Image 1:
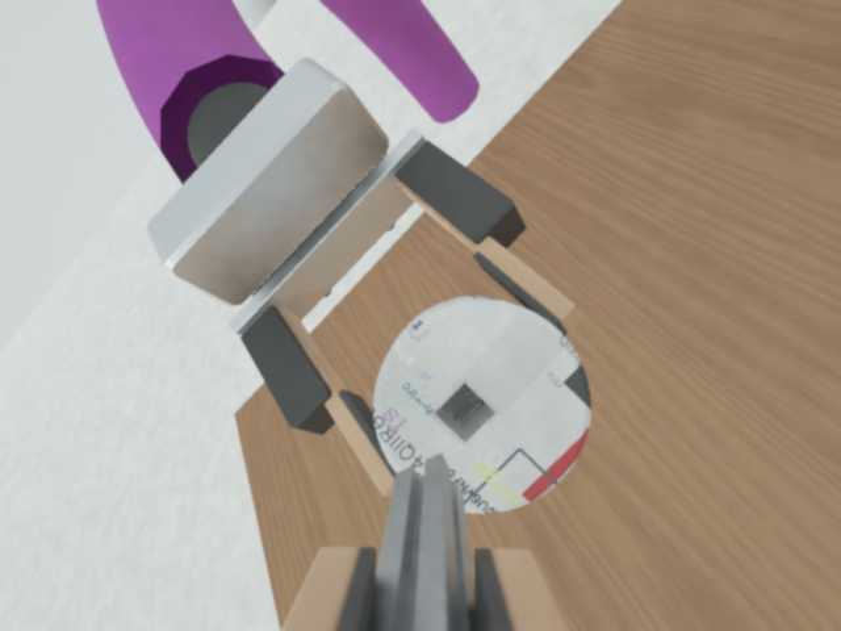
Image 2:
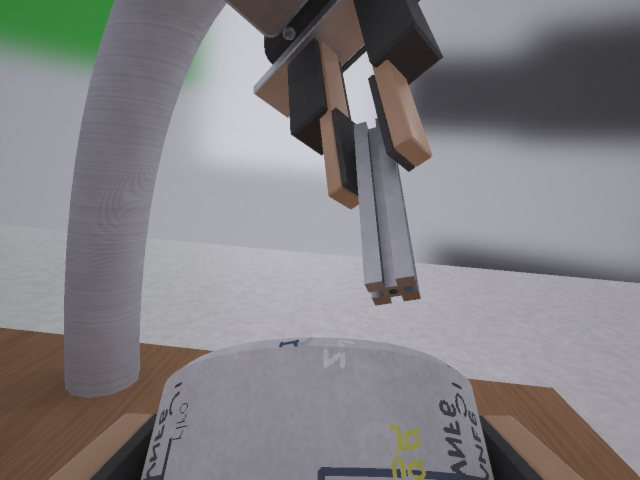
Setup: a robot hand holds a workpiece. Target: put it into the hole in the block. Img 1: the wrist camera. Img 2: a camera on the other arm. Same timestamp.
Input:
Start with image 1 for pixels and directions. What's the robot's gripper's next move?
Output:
Turn the workpiece 20.1° anticlockwise, as seen from its back end. Shift the workpiece 9.2 mm to the right and 7.9 mm toward the viewer. Then slide it straight in.
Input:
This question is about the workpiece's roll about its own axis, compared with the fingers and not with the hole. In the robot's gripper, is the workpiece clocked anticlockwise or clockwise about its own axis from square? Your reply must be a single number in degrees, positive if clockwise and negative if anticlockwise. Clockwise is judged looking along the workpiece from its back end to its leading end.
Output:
-25.8
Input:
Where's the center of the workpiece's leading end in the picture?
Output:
(429, 484)
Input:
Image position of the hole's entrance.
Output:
(465, 414)
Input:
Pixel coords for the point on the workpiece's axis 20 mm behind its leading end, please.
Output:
(428, 538)
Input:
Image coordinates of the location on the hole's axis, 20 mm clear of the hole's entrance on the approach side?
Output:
(472, 442)
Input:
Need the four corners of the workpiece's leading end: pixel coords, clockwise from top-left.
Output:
(396, 473), (441, 452), (463, 496), (418, 517)
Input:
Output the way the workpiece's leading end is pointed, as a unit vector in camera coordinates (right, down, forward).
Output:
[0.03, -0.08, 1.00]
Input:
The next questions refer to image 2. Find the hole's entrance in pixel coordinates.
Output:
(337, 387)
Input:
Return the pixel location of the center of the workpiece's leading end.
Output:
(393, 291)
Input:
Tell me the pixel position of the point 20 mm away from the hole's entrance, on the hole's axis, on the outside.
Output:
(335, 288)
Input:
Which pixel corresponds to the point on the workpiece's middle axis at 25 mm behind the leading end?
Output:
(382, 203)
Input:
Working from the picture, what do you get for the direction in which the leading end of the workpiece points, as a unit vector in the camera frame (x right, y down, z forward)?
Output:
[-0.01, 0.80, -0.60]
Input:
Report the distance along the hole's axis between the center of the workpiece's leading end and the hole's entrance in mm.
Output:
19.5 mm
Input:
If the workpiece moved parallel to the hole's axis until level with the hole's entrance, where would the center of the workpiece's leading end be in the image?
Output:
(406, 387)
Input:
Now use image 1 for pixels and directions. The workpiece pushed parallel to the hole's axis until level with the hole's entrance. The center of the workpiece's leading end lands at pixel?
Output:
(430, 450)
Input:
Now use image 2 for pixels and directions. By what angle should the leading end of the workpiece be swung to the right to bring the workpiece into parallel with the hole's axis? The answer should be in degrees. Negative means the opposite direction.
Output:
0.7
